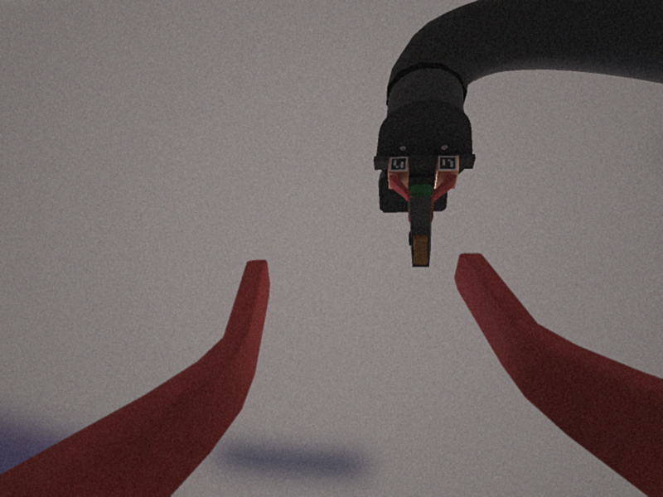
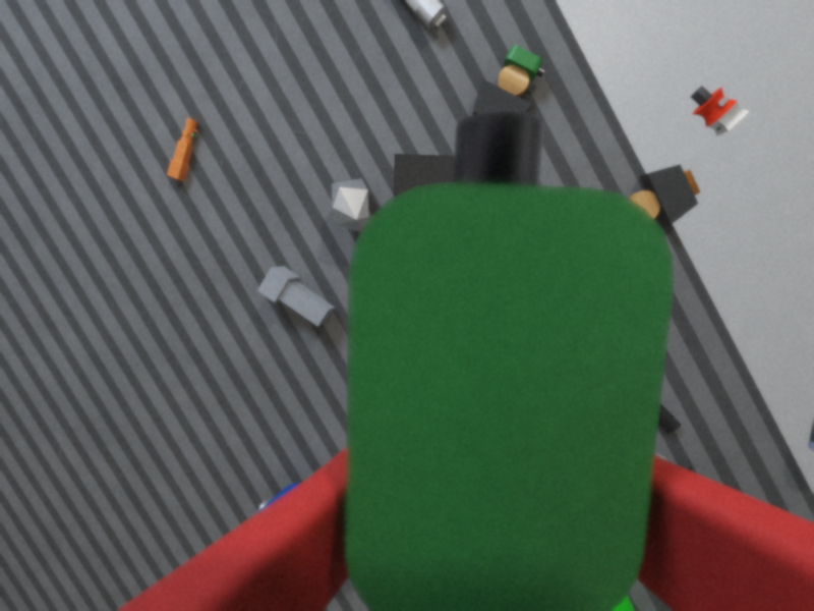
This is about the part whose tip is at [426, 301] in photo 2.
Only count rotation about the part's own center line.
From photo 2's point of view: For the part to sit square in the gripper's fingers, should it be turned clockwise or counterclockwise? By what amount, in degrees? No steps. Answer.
Counterclockwise, 3 degrees
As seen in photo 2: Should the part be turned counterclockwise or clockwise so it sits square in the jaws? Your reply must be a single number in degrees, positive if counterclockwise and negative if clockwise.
3
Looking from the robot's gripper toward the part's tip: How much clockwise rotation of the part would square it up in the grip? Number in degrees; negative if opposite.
-3
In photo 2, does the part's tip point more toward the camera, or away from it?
Away
